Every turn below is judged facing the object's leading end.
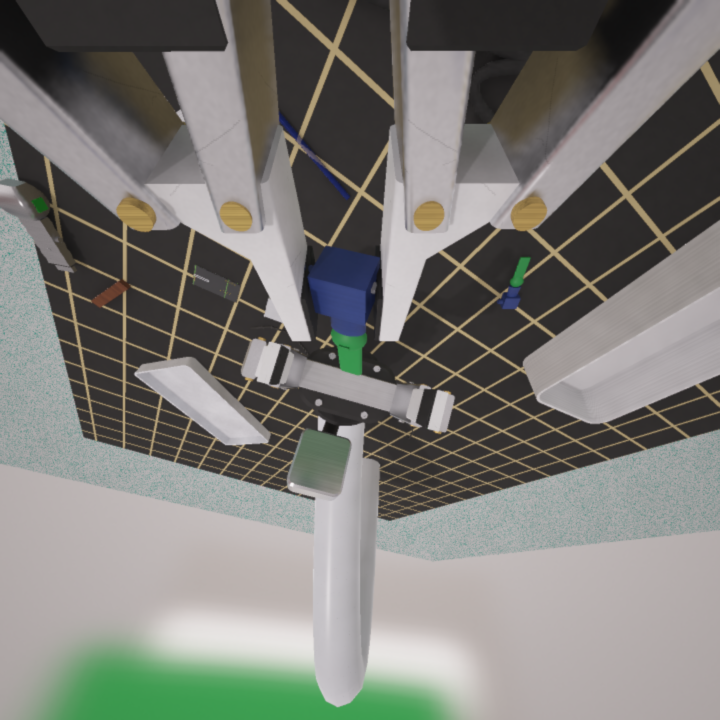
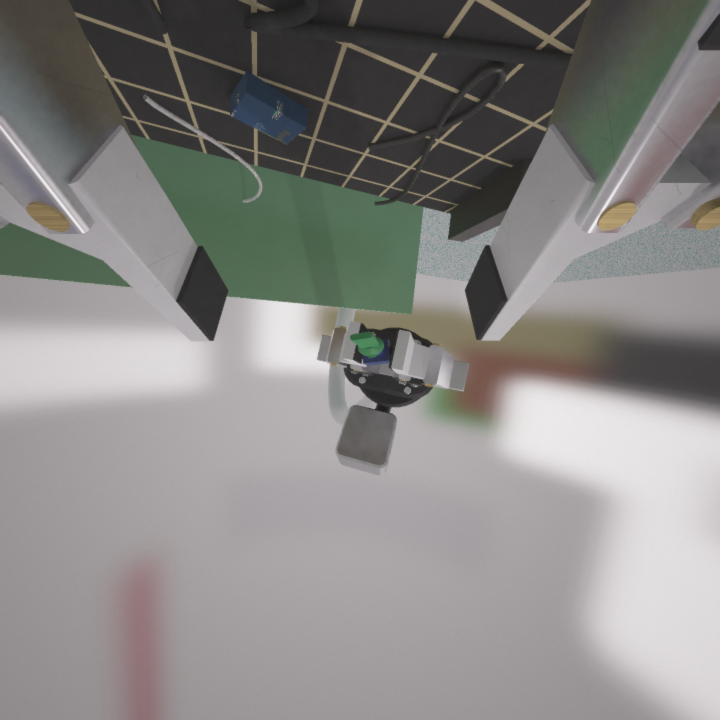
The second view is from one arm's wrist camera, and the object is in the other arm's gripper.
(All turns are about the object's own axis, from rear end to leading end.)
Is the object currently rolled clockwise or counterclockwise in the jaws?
counterclockwise

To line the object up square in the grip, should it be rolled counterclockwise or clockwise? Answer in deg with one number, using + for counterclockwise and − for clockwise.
-19
